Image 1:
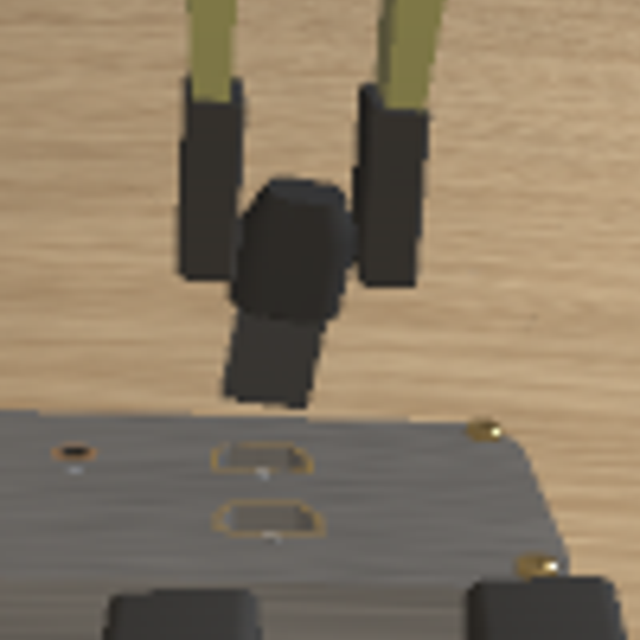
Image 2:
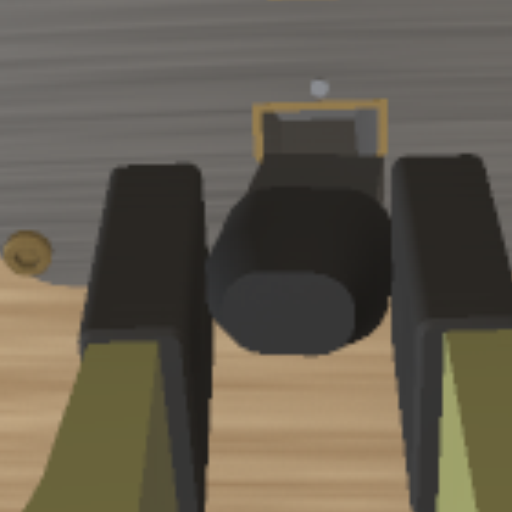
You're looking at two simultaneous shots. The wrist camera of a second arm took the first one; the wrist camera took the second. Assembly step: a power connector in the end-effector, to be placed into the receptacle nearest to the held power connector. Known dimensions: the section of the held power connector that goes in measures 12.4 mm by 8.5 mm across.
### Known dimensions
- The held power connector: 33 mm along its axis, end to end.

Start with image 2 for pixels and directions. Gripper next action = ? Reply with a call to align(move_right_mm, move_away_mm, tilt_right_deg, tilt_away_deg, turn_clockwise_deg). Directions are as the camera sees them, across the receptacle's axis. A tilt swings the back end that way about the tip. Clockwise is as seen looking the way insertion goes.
align(-0.1, 0.0, 6, 13, 0)
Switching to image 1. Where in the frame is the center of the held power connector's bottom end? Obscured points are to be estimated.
[263, 390]
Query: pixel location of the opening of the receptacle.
[260, 457]
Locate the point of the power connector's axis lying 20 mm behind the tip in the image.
[289, 271]
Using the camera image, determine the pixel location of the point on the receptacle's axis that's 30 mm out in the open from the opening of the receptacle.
[271, 260]
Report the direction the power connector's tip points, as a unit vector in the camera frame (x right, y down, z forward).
[-0.21, 0.74, 0.63]
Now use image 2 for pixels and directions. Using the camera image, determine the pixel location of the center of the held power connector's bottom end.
[324, 192]
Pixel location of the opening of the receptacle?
[320, 145]
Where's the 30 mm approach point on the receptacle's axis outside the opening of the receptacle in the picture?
[331, 298]
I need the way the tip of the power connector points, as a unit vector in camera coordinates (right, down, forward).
[0.10, -0.36, 0.93]
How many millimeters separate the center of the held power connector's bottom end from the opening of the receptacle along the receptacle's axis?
10.4 mm
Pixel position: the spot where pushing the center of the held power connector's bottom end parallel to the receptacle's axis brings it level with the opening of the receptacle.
[321, 145]
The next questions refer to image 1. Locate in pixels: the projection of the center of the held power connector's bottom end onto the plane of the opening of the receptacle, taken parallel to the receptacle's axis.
[260, 457]
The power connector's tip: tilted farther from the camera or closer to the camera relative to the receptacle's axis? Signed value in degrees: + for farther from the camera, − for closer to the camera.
12
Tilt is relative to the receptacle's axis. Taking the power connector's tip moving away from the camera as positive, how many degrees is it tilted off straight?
12°
